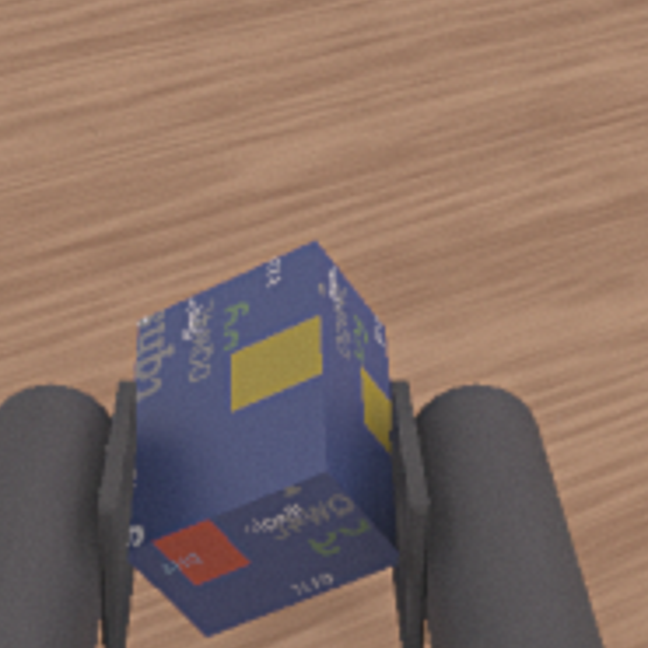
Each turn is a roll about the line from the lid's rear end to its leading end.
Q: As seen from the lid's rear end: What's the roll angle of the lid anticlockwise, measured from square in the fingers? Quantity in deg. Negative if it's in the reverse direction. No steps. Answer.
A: 31
